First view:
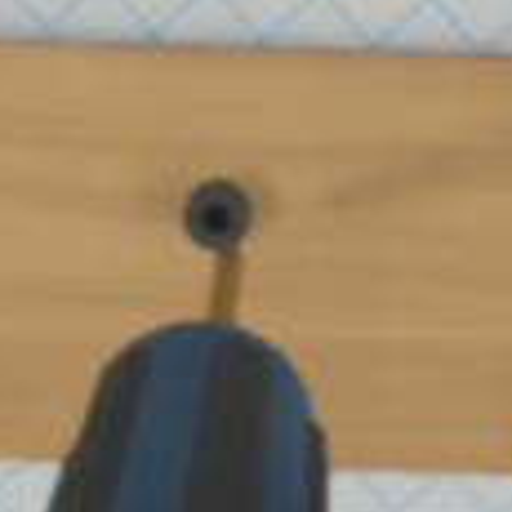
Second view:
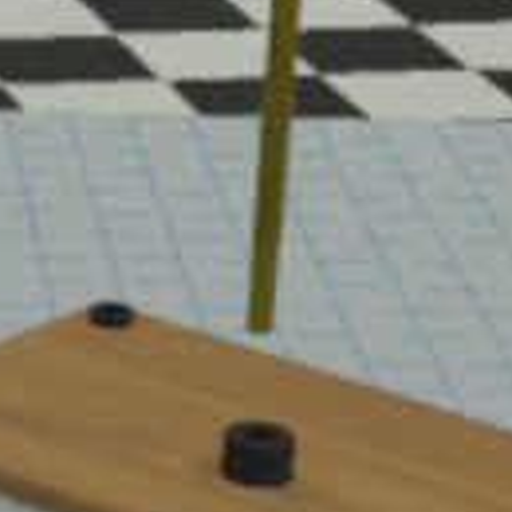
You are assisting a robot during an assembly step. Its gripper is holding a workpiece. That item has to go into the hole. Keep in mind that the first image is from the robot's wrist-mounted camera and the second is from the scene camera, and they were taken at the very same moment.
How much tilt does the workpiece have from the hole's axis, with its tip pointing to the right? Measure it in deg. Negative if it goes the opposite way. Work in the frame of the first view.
-1

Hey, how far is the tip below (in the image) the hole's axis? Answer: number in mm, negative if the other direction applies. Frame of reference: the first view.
2

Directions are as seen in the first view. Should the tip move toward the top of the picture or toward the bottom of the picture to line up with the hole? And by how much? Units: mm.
Up, 2 mm

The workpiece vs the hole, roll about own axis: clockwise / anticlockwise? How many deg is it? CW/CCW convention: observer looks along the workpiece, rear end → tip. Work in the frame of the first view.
Can't tell exactly from this view: somewhere between 30° clockwise and 8° anticlockwise. I'd look again from closer, or from another side.

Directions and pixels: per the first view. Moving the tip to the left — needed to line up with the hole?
Yes

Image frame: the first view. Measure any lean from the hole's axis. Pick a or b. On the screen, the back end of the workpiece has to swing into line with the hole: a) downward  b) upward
b

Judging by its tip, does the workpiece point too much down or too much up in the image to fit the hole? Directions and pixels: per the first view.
up
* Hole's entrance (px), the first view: [216, 219]
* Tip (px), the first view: [230, 256]
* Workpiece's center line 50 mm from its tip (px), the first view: [207, 395]
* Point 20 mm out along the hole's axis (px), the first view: [204, 253]
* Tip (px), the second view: [259, 330]
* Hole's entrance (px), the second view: [259, 432]
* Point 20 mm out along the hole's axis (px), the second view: [271, 257]
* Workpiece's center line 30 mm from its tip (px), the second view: [280, 61]
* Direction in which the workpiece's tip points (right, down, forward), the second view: [-0.06, 0.98, 0.21]
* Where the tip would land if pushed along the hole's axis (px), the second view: [253, 421]
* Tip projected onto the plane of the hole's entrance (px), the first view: [236, 238]
